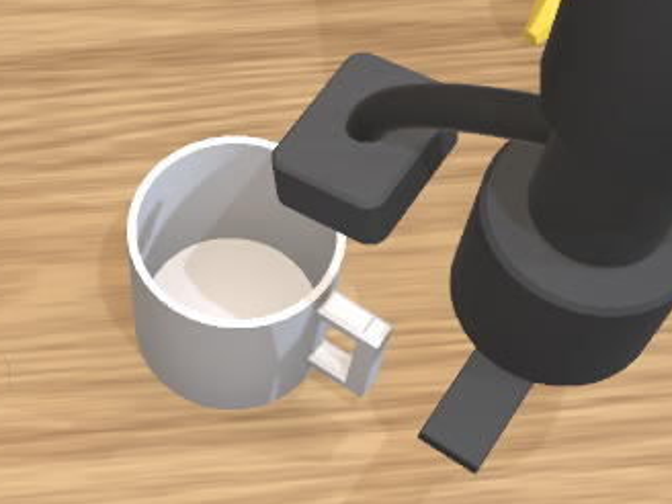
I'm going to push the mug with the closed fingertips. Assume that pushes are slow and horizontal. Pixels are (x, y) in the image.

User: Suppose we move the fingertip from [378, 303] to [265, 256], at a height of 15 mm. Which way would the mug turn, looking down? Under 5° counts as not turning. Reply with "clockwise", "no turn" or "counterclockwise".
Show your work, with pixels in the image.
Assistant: In the image, it goes mostly left.
The center of mass is at [244, 291]. Projected to the push's height, it's at [242, 312].
The push's line passes above the center of mass.
Pushing left, above the center of mass, turns it counterclockwise.
Answer: counterclockwise
